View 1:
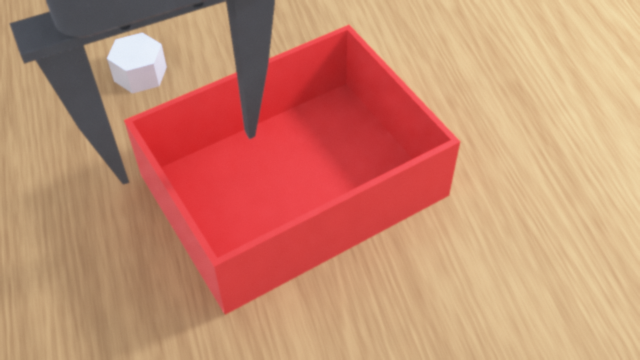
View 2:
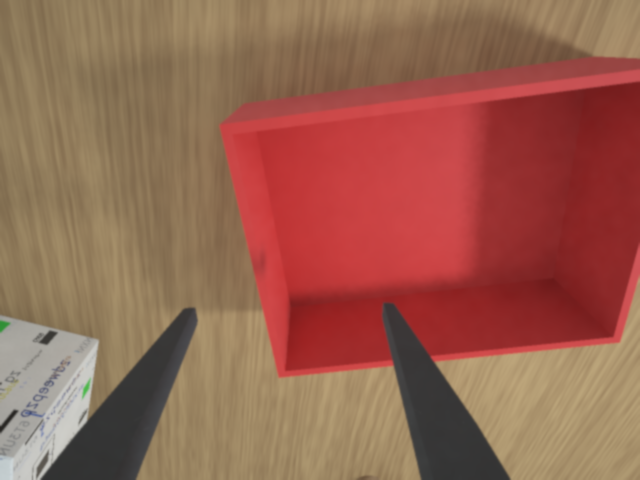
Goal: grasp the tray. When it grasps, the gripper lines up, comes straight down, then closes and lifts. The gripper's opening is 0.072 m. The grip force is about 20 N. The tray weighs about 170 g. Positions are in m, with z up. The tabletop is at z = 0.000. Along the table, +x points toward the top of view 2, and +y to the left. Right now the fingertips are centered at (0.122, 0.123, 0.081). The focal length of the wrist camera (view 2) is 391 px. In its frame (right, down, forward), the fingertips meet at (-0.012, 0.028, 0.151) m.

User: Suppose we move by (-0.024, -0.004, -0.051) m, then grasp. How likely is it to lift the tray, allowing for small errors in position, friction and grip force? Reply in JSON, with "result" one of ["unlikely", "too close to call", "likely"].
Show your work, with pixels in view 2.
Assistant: Open fingertips: (235, 290) and (370, 287)
Their height above the table: 0.029 m
Way in: clear.
The fingers overlap it by 0.027 m from their tips.
Width at the pads: 0.004 m
Once gripped, the pads press on it about 5° from head-on.
Weight: about 170 g
Center of mass: (427, 216), 0.088 m horizontally from the middle of where it's gripped
The pads can hold that.
Answer: {"result": "likely"}

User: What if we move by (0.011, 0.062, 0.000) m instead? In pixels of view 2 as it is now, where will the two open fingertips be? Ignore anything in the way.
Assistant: (24, 292) and (217, 287)

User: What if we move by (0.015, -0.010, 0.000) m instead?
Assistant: (218, 281) and (412, 276)

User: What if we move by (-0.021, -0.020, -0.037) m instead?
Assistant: (262, 301) and (406, 298)

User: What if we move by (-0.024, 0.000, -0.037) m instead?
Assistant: (223, 306) and (367, 302)

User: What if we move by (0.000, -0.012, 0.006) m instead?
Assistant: (224, 323) and (416, 318)

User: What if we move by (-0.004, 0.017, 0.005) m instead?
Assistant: (150, 331) and (339, 326)
